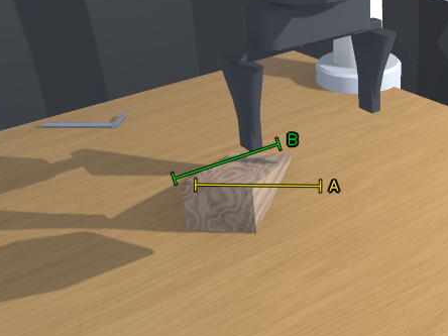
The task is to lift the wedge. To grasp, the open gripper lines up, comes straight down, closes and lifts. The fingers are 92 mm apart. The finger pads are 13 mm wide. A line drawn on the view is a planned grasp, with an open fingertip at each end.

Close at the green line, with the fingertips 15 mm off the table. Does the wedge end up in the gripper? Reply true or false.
false
